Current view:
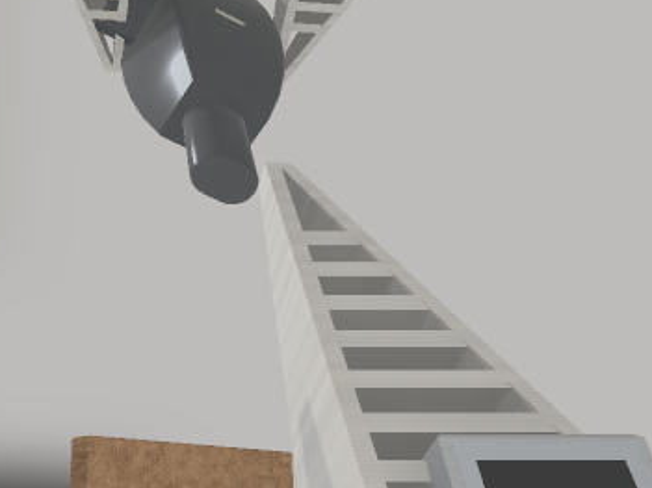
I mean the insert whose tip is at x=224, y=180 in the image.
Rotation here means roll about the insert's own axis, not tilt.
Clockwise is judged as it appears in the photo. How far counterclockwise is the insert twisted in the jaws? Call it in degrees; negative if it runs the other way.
-23.8
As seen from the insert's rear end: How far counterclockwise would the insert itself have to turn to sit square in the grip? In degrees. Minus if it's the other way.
-23.8
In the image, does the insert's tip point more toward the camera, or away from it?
toward
